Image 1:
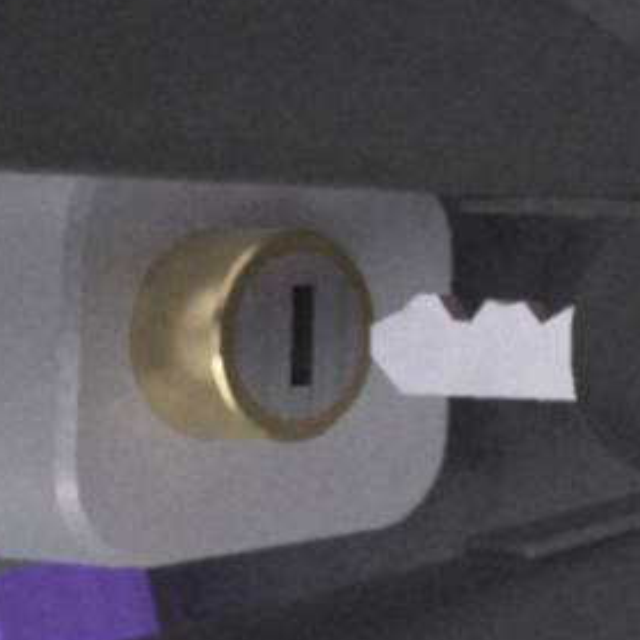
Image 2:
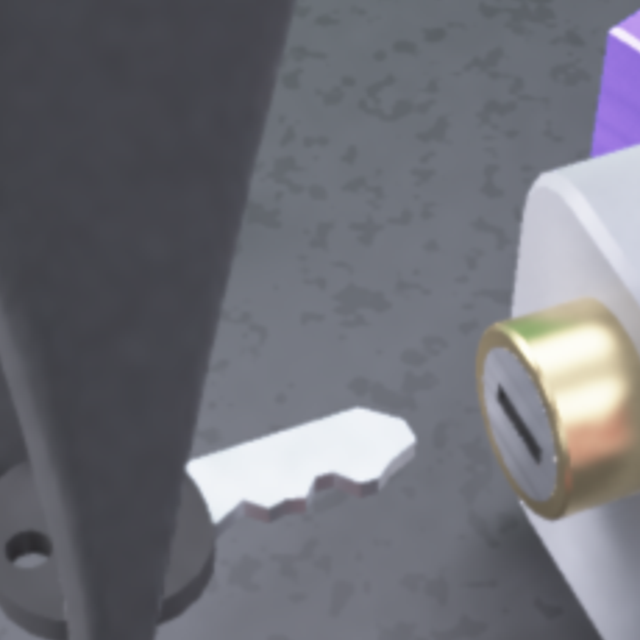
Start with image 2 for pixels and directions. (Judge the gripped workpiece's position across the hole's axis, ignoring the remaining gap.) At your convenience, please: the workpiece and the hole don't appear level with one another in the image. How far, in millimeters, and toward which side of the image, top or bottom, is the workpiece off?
Toward the top, 1.9 mm

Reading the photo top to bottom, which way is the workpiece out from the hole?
Toward the top

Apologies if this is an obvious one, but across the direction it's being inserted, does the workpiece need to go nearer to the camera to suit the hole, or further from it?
further

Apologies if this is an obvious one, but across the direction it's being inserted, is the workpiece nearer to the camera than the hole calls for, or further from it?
nearer

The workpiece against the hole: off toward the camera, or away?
toward the camera
